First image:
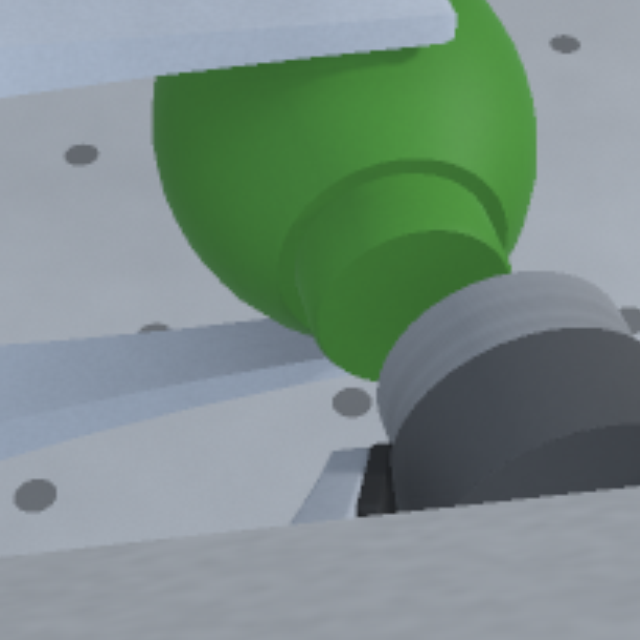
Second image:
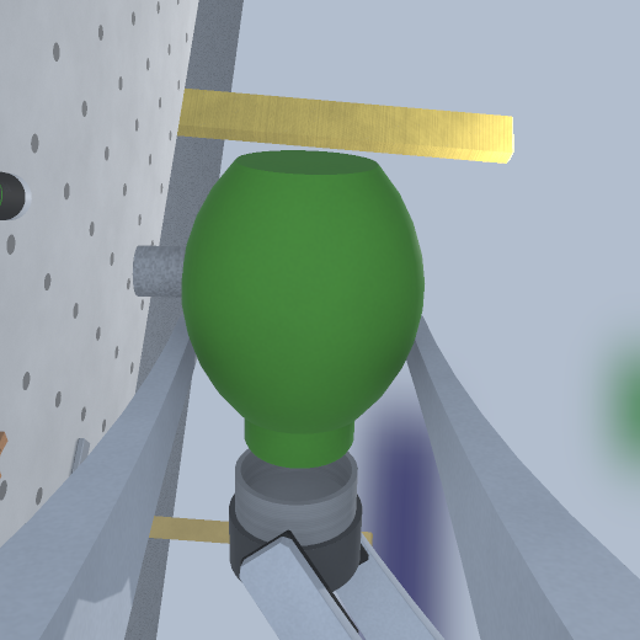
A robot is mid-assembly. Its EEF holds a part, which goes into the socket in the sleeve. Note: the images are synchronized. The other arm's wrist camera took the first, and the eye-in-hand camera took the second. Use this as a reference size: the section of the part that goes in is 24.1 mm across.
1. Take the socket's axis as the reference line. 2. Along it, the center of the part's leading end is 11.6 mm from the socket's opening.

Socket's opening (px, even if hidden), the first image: (502, 373)
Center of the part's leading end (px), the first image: (415, 310)
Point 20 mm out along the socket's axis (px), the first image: (451, 258)
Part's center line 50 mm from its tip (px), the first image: (320, 70)
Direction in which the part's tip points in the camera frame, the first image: [0.27, 0.69, -0.68]
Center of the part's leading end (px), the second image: (299, 439)
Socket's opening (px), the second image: (296, 467)
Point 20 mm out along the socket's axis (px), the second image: (298, 390)
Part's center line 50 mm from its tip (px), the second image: (305, 218)
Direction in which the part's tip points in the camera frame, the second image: [-0.04, 0.95, 0.31]
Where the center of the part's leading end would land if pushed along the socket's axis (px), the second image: (298, 484)
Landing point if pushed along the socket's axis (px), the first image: (444, 379)
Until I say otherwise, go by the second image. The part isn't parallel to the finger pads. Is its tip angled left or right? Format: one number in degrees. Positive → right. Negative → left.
-1
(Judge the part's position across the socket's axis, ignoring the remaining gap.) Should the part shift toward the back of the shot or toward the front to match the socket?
Toward the back
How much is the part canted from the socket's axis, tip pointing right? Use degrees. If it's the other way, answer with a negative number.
-1
